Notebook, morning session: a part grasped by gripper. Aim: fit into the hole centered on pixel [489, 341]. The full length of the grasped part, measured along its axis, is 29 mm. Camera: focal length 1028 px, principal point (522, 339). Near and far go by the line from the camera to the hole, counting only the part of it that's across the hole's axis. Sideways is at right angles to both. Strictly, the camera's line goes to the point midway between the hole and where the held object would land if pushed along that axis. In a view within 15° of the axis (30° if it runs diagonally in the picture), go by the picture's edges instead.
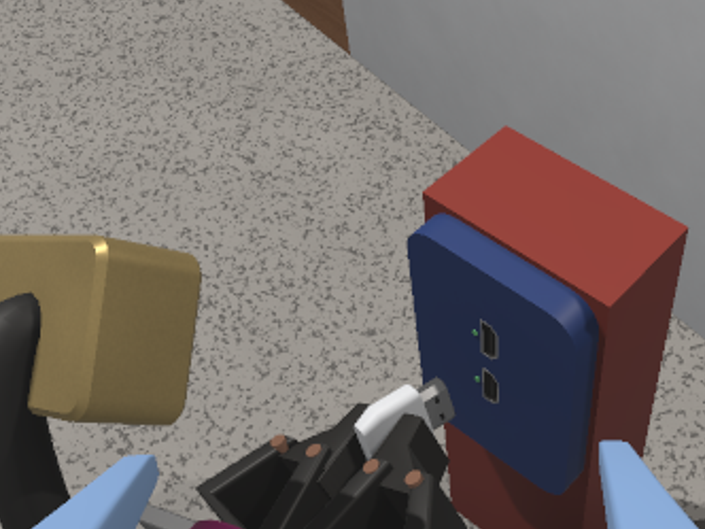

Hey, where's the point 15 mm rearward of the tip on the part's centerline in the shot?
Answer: (405, 424)
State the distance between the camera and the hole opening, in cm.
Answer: 30.4 cm
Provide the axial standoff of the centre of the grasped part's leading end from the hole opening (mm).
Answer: 18.8
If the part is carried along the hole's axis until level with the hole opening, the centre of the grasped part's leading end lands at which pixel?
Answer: (488, 358)
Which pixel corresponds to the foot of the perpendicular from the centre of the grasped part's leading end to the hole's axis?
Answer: (447, 381)
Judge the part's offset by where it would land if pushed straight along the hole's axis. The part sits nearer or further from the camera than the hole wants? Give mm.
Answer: Further, 8.0 mm.
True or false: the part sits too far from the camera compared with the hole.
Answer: True
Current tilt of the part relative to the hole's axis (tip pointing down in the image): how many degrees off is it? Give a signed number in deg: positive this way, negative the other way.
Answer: +12
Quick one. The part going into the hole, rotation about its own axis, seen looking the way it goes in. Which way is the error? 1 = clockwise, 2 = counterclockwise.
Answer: 2
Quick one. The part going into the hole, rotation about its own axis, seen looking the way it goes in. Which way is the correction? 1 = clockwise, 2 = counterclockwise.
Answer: 1
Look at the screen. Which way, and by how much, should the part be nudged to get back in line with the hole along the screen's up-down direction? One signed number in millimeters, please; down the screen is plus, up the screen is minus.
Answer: -3.6 mm
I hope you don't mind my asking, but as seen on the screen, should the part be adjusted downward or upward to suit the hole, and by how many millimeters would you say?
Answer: Upward, 3.6 mm
